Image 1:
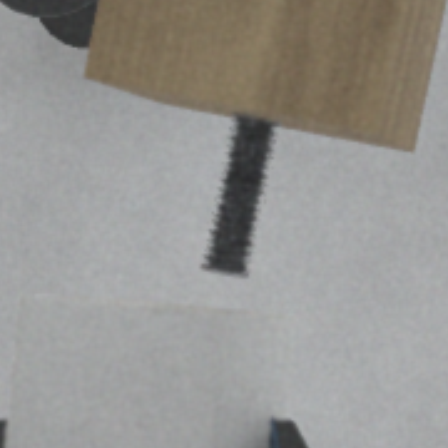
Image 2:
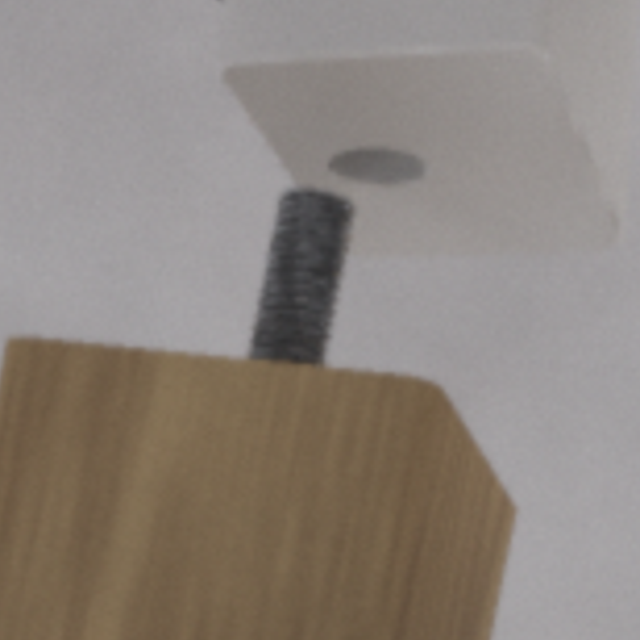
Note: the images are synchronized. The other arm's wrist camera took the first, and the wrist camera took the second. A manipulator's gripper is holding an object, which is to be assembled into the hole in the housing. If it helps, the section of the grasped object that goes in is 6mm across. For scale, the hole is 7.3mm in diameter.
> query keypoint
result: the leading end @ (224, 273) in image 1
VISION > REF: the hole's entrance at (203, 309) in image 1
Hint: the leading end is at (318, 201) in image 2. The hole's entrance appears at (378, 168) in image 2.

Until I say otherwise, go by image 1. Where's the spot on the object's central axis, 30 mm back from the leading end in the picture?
(280, 5)
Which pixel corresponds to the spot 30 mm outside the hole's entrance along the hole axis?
(229, 47)
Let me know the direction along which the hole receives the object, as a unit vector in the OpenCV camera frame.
[-0.09, 0.99, 0.11]
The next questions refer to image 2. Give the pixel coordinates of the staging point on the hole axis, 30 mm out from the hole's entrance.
(352, 555)
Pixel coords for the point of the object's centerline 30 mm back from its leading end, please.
(239, 591)
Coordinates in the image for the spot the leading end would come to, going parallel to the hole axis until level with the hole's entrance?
(322, 146)
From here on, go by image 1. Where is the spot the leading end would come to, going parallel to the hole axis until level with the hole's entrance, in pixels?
(220, 311)
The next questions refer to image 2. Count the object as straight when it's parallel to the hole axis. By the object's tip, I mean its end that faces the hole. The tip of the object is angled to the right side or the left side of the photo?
It is angled to the right side.
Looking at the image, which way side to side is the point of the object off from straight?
Right
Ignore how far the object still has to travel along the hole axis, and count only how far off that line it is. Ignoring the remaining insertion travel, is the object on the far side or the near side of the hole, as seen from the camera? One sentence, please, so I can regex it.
It is on the near side.
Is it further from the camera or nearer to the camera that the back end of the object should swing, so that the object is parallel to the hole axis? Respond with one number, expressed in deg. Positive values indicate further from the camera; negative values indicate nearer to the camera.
-0.2
